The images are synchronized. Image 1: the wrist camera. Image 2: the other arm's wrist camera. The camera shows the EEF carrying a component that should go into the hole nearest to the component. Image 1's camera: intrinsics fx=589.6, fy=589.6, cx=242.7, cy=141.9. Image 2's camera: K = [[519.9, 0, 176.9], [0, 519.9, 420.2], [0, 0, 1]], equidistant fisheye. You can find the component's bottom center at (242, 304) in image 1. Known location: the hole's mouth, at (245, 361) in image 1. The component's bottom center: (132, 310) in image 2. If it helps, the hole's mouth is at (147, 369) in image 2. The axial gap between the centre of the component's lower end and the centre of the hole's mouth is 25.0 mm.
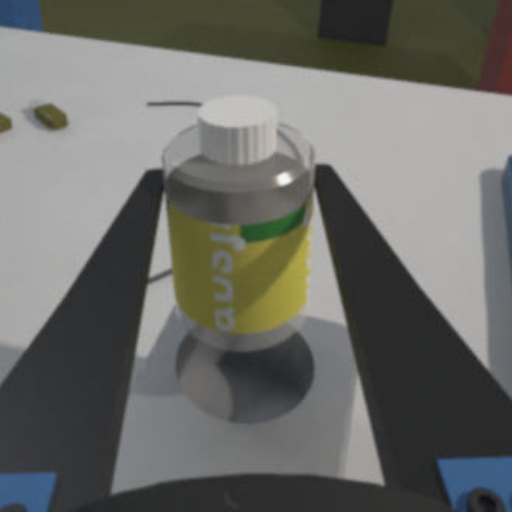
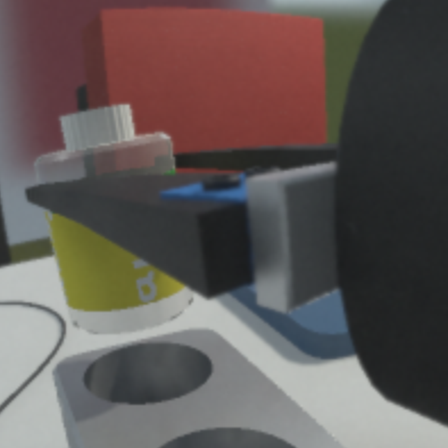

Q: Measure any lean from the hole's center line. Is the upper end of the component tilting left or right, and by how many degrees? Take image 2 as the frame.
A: Left, 4.2 degrees
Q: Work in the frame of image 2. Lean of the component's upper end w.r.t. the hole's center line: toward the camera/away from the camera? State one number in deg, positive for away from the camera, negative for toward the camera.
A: 0.5
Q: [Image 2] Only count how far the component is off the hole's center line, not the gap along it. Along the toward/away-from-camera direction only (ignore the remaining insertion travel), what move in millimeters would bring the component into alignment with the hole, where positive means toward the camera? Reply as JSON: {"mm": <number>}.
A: {"mm": 2.1}
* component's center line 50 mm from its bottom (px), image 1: (239, 183)
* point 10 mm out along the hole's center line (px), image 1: (246, 342)
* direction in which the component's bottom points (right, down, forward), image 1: [0.02, 0.89, 0.45]
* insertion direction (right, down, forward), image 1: [-0.04, 0.87, 0.49]
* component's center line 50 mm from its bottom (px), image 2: (107, 179)
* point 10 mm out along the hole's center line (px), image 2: (145, 347)
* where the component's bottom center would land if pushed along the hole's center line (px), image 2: (139, 368)
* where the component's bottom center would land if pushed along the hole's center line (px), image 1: (240, 353)
